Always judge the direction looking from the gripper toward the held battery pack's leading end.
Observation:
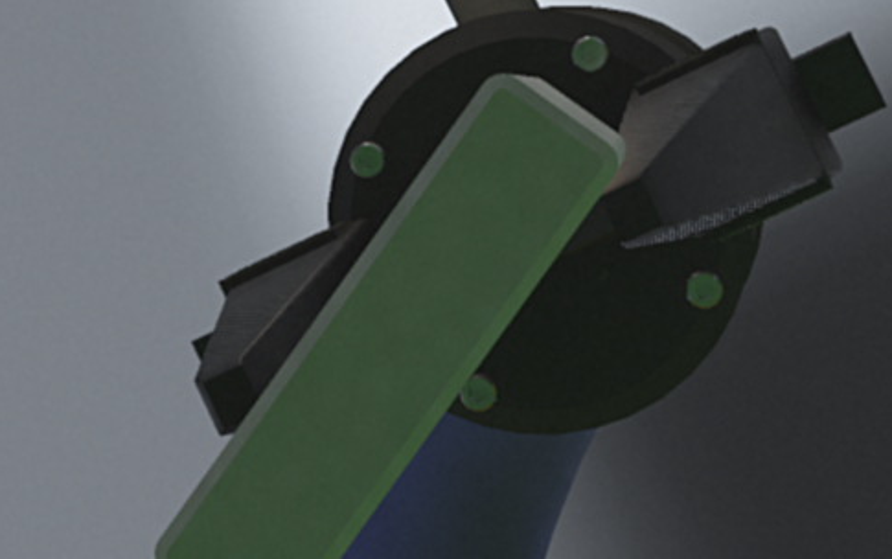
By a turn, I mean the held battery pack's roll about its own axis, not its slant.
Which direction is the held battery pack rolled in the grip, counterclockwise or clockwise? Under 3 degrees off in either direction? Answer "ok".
clockwise

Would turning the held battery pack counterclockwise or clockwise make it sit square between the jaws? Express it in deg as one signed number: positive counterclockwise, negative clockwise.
29
